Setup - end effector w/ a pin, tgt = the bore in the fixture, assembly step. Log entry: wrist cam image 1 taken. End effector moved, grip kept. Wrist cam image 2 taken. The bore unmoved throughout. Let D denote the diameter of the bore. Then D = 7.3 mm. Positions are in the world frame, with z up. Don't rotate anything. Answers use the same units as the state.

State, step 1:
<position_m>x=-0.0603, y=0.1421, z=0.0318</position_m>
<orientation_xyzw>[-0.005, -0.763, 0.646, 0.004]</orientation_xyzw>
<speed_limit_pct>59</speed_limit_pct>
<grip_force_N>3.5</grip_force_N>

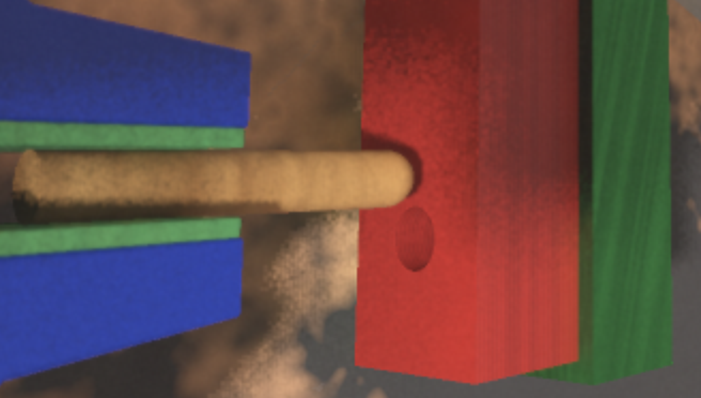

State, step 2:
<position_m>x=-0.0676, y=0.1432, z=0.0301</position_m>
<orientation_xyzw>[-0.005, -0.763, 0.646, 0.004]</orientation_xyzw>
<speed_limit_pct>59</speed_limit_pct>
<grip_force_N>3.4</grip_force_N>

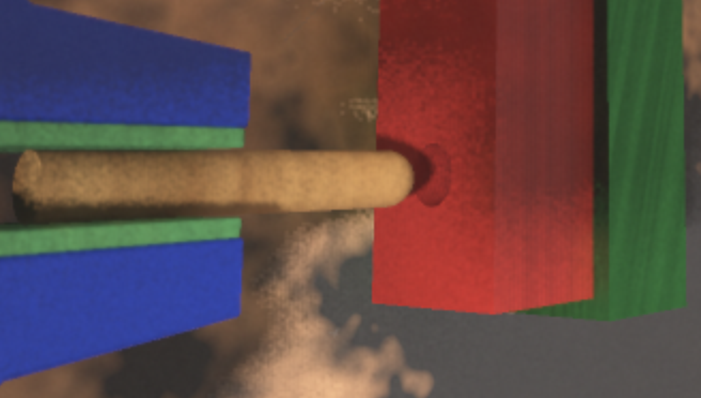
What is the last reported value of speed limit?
59%
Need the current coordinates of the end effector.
x=-0.0676, y=0.1432, z=0.0301
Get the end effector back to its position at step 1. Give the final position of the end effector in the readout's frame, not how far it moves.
x=-0.0603, y=0.1421, z=0.0318
